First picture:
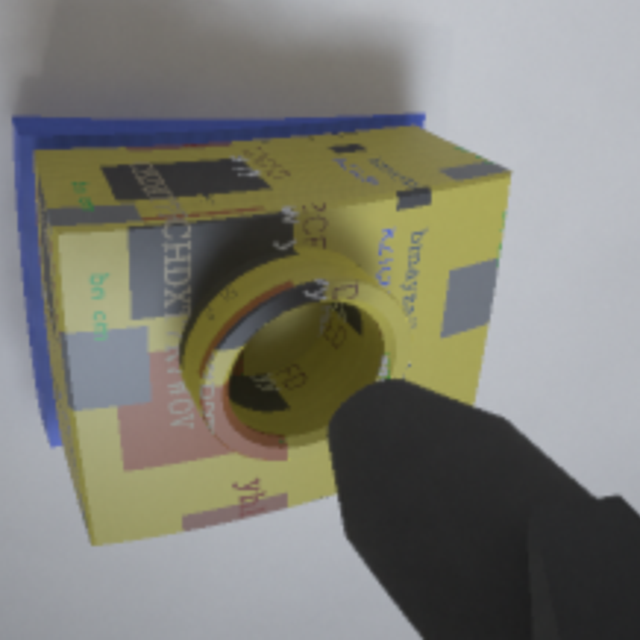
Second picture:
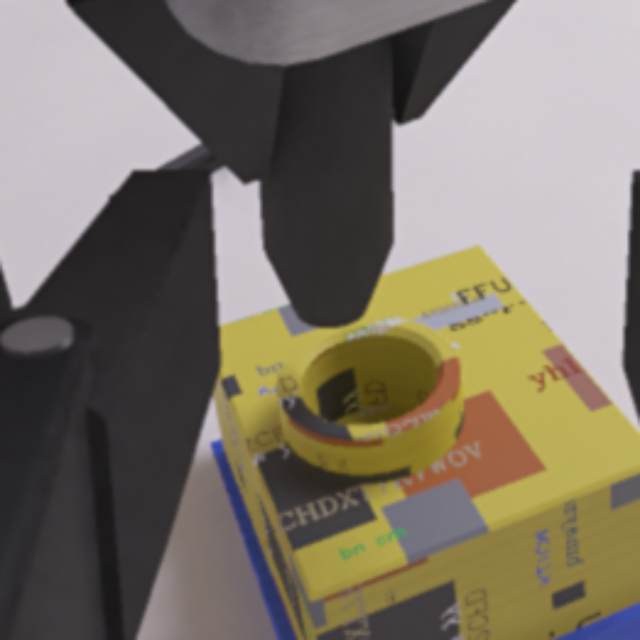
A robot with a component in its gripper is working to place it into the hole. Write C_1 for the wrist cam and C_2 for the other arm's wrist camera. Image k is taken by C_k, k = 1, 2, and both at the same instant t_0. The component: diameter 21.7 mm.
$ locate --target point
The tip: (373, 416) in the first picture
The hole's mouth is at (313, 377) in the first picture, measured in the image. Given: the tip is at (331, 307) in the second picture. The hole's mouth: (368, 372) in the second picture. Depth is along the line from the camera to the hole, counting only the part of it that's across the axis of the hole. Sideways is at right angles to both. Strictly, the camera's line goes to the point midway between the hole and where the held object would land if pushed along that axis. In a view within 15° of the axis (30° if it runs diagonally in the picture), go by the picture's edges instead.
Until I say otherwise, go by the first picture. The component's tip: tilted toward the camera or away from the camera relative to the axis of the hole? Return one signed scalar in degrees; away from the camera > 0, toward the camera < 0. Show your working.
If it were straight, the component would be seen about 50° from end-on
It's seen about 55° from end-on
Its tail end leans 55 - 50 = 5° away from the camera, so its tip points toward the camera
Answer: -5

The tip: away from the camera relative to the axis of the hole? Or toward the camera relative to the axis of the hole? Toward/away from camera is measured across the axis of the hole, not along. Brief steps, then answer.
The first picture: tip at (373, 416), hole at (313, 377)
The second picture: tip at (331, 307), hole at (368, 372)
Let g be the gap along the axis, d the offset away from the first picture's camera, and s the offset to the right in the first picture
s ≈ 2.5 mm
In the first picture it looks 8.2 mm out along the axis: 0.71 g + 0.71 d - 0.01 s = 8.2
In the second picture it looks -4.7 mm across the axis (right is positive): 0.66 d - 0.75 s = -4.7
Solving: g = 15.9 mm, d = -4.3 mm
Answer: Toward

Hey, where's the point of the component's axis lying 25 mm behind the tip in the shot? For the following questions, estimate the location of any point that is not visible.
(501, 560)

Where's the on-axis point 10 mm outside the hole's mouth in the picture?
(348, 418)

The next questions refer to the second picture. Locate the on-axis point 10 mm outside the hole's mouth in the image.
(362, 326)

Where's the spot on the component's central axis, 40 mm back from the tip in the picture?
(322, 90)

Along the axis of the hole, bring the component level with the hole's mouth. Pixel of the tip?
(342, 382)

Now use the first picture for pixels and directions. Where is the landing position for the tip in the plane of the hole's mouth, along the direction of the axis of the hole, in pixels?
(314, 350)
